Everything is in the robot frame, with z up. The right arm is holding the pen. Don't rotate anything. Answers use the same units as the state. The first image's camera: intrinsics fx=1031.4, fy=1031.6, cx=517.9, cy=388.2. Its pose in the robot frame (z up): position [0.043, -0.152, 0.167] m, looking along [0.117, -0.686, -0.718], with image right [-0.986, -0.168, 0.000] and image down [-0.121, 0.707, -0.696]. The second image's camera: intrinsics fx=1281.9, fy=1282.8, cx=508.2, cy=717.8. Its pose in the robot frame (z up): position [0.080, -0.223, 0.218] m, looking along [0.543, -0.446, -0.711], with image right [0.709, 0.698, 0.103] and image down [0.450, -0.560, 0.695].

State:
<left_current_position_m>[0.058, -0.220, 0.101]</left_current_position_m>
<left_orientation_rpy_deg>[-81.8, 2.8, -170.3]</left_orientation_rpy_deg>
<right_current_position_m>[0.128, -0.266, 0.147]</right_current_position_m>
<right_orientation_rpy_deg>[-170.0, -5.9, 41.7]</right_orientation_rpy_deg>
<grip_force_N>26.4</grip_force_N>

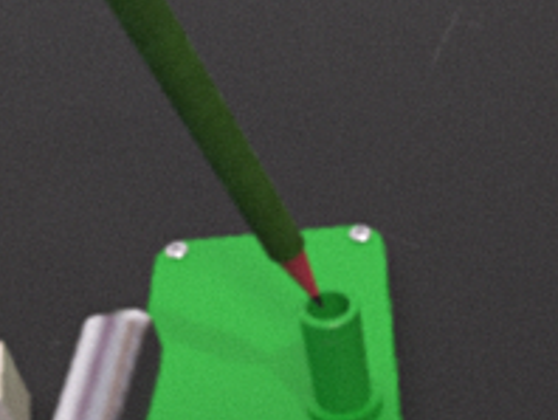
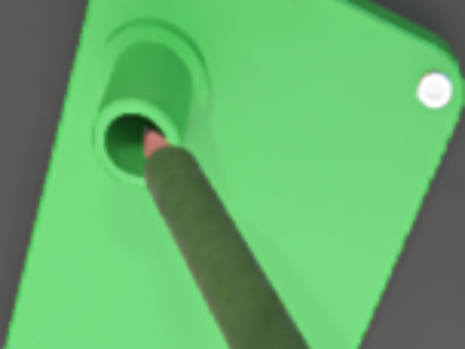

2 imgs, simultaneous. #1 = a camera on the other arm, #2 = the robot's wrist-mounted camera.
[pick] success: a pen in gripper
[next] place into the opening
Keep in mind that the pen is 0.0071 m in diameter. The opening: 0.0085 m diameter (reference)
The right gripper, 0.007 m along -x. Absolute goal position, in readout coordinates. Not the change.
[0.121, -0.266, 0.147]
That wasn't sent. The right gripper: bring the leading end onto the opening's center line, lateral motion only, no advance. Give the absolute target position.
[0.128, -0.270, 0.147]
